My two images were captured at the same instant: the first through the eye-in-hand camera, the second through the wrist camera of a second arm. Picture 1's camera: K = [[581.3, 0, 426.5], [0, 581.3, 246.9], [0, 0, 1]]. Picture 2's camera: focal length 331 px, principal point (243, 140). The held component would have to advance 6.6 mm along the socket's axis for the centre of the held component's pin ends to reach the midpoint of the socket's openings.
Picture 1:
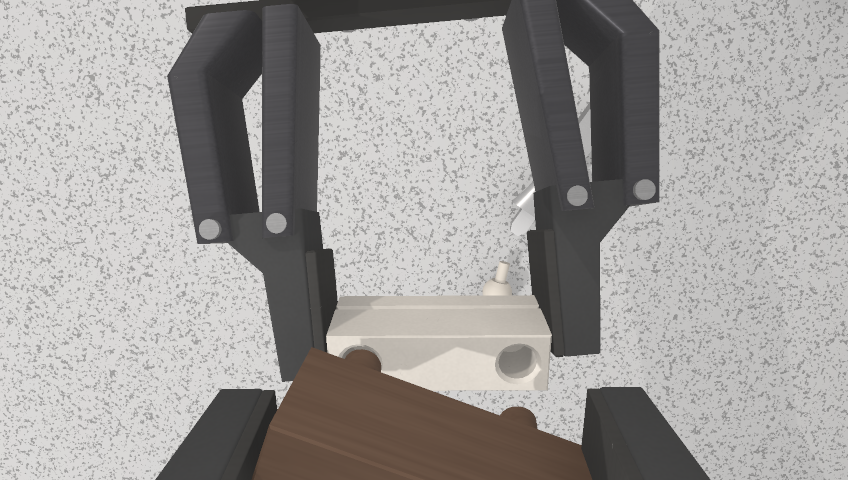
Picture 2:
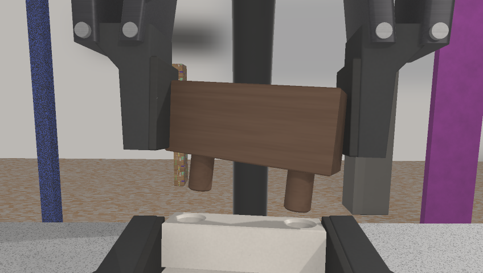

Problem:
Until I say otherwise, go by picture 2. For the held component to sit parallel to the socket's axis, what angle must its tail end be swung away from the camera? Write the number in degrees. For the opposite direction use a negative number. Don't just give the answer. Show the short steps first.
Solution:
If it were straight, the held component would be seen about 78° from end-on
It's seen about 77° from end-on
Its tail end leans 78 - 77 = 1° toward the camera, so its leading end points away from the camera
Answer: 1
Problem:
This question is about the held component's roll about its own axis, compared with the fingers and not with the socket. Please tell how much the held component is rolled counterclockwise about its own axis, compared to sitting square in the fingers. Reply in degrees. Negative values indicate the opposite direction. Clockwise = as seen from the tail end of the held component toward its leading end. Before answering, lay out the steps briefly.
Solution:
Across its leading end, its midline runs from (190, 187) to (309, 212)
Square in the fingers, that would run from (180, 190) to (311, 206)
So it's rolled about 21° clockwise
Answer: -21
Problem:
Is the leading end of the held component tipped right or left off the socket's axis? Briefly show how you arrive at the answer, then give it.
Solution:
Leading end at (245, 198)
30 mm back along its center line: (254, 111)
If it were straight, that would be at (247, 110)
The difference has a component of 6.9 px right
At about 2.96 px/mm, that's 6.9 / 2.96 = 2.3 mm
Its tail end leans asin(2.3 / 30) = 4° that way, so its leading end points left
Answer: left
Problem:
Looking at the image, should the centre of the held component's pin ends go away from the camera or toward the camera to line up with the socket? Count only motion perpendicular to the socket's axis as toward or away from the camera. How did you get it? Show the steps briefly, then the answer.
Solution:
Picture 2: leading end at (245, 198), socket at (244, 220)
Picture 1: leading end at (440, 393), socket at (438, 364)
Let g be the gap along the axis, d the offset away from picture 2's camera, and s the offset to the right in picture 2
s ≈ 0.0 mm
In picture 2 it looks 7.2 mm out along the axis: 0.96 g + 0.27 d = 7.2
In picture 1 it looks 6.2 mm out along the axis: 0.52 g + 0.85 d + 0.04 s = 6.2
Solving: g = 6.6 mm, d = 3.3 mm
Answer: toward
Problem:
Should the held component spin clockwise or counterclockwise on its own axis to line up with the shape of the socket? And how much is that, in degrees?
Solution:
counterclockwise, 21°
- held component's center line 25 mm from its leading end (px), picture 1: (432, 471)
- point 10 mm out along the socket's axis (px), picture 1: (439, 389)
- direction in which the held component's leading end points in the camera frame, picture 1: [0.08, -0.33, 0.94]
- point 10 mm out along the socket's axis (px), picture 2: (245, 190)
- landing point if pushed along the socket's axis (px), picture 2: (244, 217)
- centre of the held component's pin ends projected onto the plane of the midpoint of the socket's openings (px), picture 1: (439, 376)
